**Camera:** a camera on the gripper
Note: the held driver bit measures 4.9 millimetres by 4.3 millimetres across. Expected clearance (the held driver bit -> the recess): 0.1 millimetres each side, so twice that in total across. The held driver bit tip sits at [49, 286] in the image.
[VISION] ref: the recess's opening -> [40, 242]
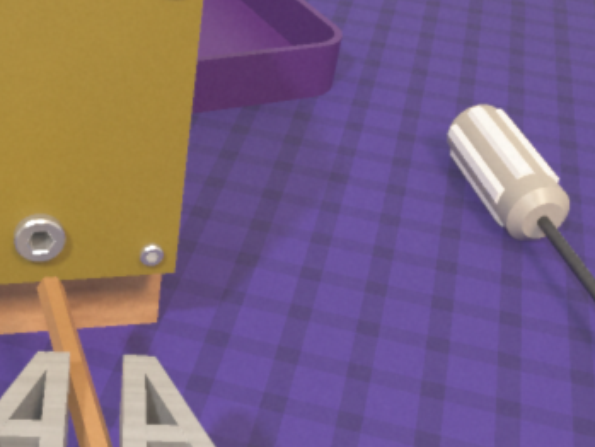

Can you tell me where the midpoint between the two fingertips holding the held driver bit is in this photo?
[95, 386]

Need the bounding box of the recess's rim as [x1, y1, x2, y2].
[27, 232, 53, 252]

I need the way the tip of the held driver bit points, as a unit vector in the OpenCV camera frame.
[-0.24, -0.60, 0.76]

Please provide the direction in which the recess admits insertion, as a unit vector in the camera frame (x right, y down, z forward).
[-0.20, -0.67, 0.71]

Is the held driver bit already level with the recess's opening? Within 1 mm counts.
no

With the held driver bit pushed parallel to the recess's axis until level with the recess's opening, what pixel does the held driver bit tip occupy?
[41, 245]

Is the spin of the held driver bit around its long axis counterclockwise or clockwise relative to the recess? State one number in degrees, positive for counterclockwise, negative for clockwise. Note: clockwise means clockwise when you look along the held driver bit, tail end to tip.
0

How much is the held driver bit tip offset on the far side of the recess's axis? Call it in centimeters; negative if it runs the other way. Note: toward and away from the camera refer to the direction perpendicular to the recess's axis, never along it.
0.1

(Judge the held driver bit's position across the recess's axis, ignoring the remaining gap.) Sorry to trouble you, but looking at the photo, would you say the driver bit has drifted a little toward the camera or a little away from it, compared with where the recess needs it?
away

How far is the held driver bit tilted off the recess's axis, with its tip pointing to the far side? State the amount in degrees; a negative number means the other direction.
4

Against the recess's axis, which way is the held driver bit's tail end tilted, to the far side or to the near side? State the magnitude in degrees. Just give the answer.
4 deg to the near side
